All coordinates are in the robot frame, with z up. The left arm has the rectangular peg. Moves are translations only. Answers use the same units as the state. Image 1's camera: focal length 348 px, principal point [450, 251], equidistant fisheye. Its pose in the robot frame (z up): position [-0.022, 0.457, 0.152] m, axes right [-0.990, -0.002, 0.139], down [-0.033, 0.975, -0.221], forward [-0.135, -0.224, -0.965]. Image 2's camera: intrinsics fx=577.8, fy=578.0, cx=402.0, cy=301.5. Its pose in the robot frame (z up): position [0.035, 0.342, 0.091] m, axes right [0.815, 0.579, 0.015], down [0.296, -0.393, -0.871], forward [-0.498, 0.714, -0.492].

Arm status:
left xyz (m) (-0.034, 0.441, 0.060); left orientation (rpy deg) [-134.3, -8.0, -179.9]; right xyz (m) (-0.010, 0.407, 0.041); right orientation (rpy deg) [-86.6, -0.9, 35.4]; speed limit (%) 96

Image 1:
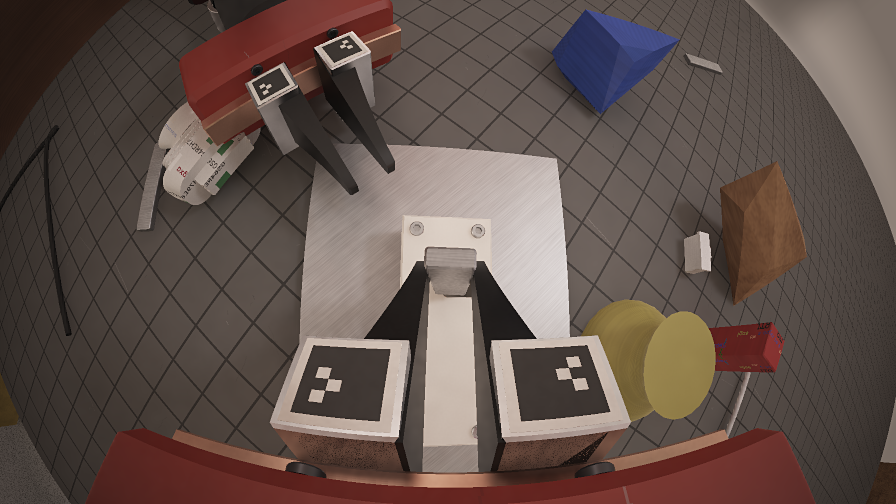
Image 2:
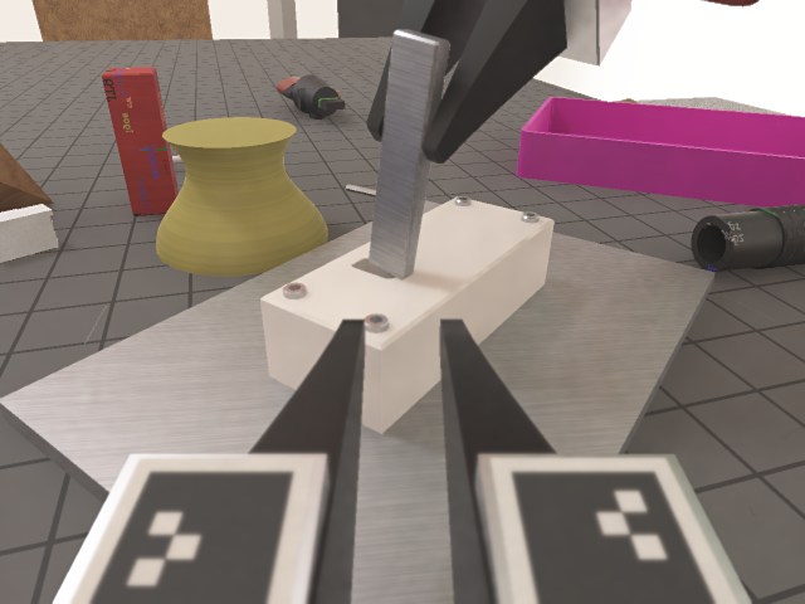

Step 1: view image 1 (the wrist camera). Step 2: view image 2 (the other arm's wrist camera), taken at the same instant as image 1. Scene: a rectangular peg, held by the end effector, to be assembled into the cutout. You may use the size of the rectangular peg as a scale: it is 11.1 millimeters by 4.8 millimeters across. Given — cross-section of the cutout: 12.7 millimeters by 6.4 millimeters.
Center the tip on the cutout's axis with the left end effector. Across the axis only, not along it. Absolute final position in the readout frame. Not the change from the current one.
(-0.038, 0.441, 0.060)
